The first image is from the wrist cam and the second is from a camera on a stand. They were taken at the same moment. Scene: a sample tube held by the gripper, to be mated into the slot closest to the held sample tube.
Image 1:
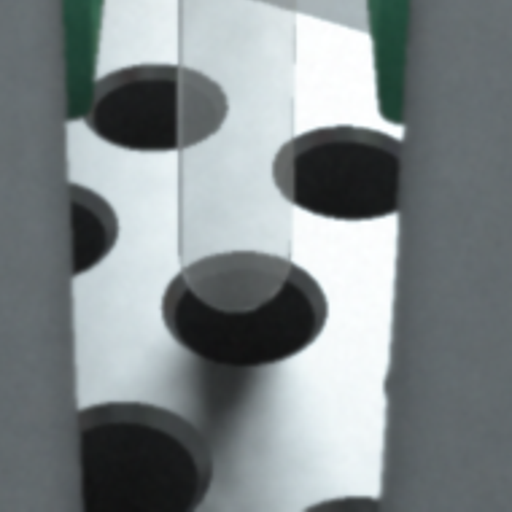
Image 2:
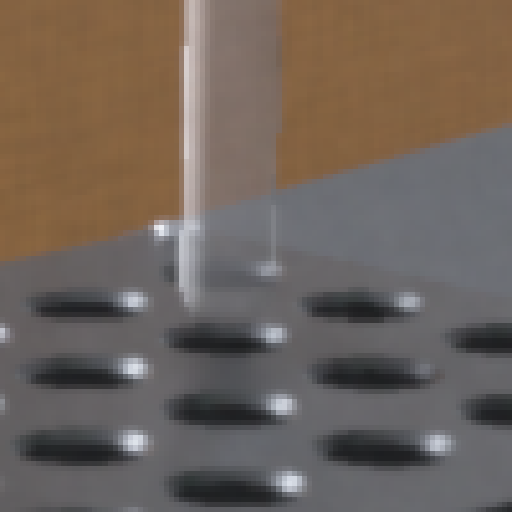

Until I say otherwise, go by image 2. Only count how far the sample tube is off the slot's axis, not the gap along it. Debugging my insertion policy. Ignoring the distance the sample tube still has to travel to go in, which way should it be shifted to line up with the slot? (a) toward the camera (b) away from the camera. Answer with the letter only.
b
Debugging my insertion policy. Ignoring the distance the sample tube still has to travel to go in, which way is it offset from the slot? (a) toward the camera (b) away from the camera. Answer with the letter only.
a
